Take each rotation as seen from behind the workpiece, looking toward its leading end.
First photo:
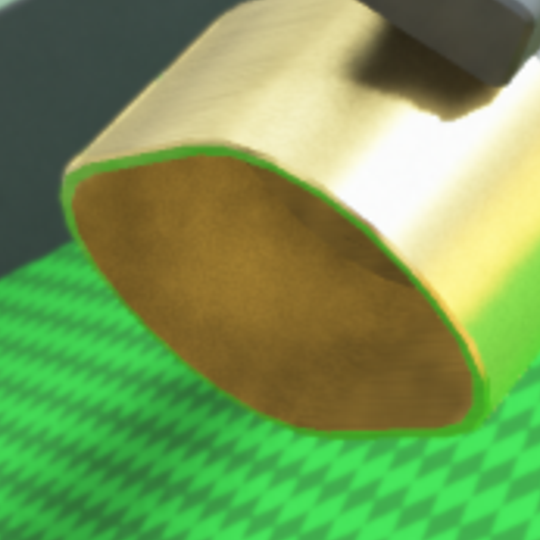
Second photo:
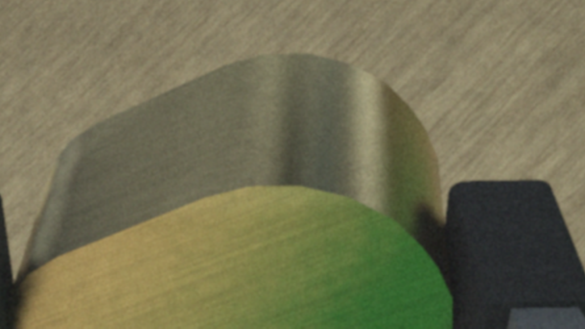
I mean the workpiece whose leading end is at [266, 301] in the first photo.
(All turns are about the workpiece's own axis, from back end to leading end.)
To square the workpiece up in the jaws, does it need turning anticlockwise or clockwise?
Clockwise
